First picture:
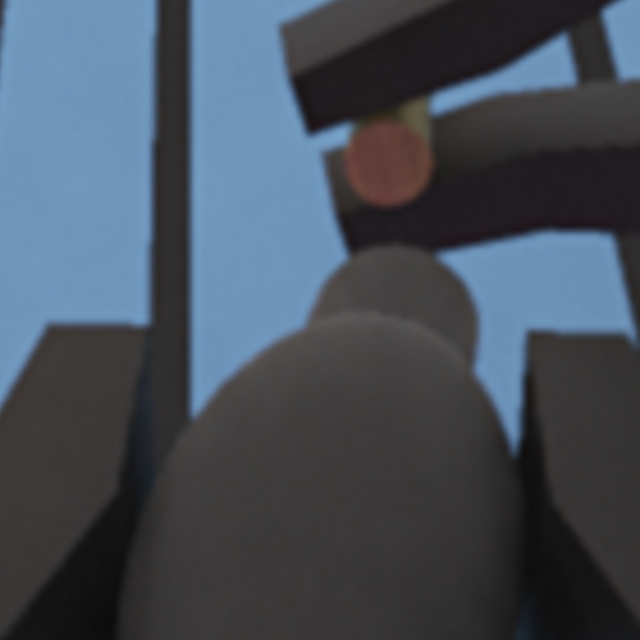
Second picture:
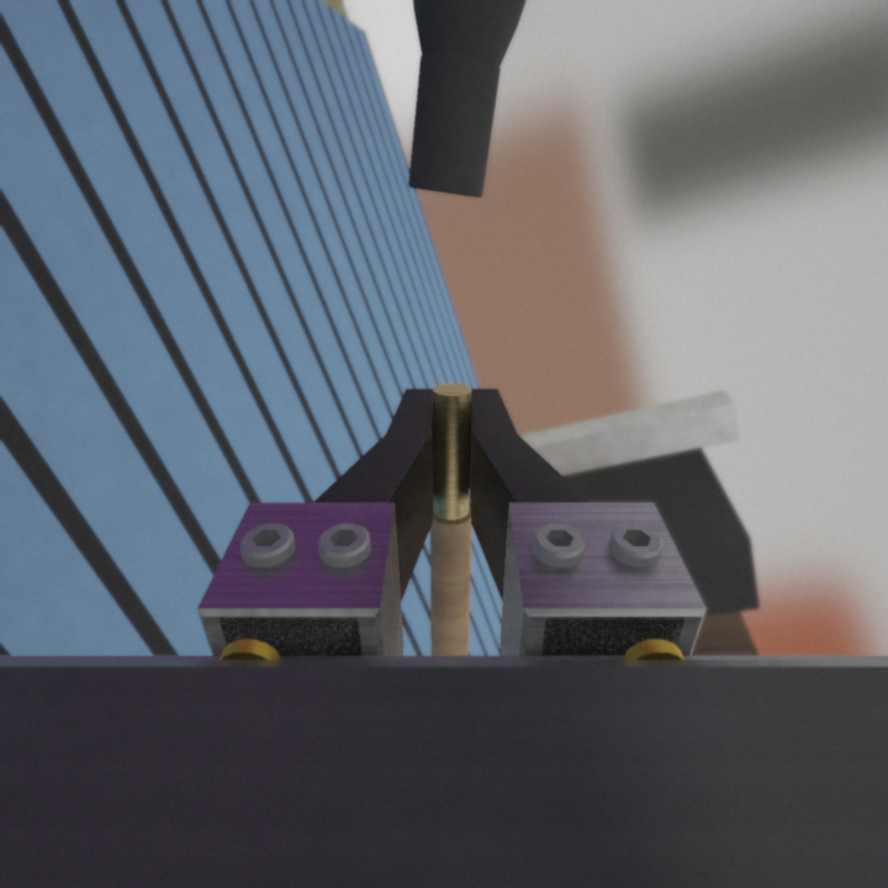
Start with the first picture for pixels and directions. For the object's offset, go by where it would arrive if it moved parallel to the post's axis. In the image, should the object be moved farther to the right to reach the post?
No
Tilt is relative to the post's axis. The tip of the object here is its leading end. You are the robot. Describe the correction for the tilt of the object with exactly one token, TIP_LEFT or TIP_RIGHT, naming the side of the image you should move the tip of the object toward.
TIP_LEFT
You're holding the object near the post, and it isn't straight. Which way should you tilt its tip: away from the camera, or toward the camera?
toward
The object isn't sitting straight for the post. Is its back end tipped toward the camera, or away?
Toward
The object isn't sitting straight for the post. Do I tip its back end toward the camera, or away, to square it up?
Away
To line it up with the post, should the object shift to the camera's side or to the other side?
the camera's side
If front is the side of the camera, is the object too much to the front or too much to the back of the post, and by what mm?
Too much to the back, 0.9 mm.
